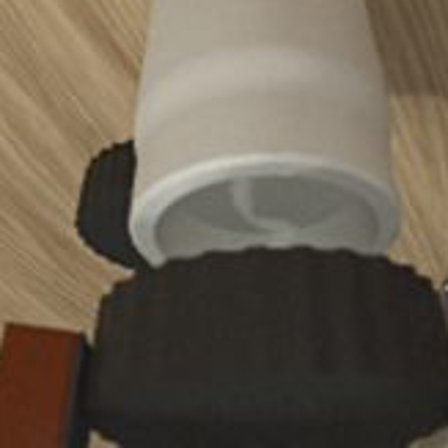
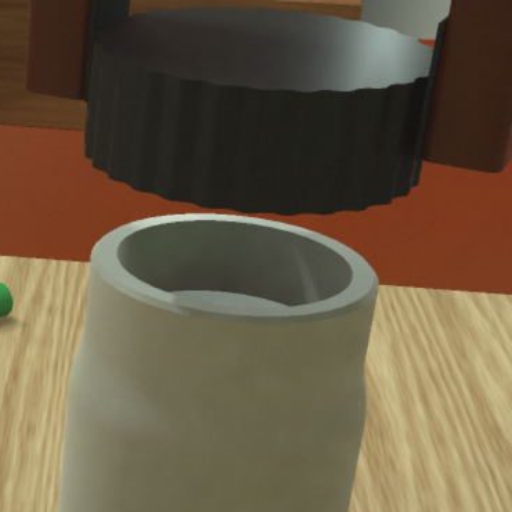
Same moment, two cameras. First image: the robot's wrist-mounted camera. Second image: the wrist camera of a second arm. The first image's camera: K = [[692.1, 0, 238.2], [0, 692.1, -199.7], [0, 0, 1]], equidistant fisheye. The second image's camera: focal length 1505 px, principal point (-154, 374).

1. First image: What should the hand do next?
It's lined up and straight, so slide it straight on.
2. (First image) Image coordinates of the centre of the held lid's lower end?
(269, 327)
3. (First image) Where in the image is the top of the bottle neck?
(266, 239)
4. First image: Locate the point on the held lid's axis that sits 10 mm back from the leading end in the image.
(271, 383)
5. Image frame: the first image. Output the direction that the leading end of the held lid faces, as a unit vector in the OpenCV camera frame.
[0.00, -0.37, 0.93]
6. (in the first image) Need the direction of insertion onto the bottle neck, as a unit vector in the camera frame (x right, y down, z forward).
[0.00, -0.37, 0.93]
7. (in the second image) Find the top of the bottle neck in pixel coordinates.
(232, 260)
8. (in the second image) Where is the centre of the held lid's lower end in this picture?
(247, 158)
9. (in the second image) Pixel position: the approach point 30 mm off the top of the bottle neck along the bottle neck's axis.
(257, 82)
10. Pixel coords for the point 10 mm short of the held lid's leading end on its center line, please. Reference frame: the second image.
(256, 97)
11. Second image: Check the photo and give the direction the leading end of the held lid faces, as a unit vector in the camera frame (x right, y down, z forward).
[-0.01, 0.90, 0.45]
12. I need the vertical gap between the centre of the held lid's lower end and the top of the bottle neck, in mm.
17.5 mm
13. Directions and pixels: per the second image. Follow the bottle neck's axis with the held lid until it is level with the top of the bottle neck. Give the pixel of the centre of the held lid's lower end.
(233, 260)
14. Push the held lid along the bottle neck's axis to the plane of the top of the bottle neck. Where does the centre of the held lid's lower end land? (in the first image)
(266, 238)
